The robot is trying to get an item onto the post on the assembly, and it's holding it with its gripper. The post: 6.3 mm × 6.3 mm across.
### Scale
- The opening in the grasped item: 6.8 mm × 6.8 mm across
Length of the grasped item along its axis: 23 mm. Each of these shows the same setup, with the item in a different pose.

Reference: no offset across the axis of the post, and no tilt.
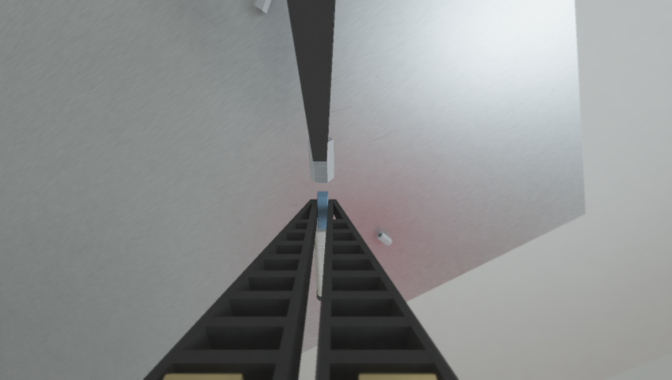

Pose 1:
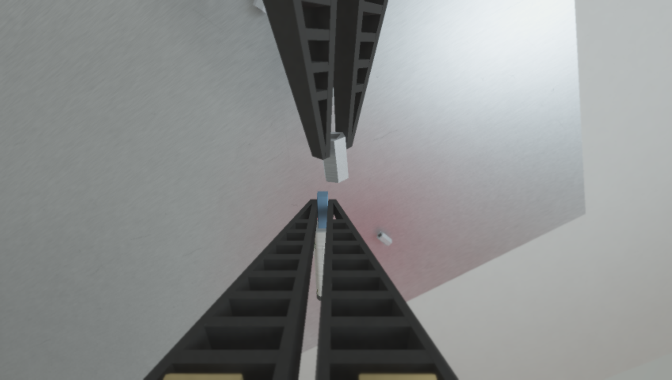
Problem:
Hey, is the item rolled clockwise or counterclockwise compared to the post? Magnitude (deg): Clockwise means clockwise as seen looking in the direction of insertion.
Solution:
clockwise, 21 degrees
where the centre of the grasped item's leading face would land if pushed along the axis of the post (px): x=336, y=200
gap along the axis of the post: 0.0147 m
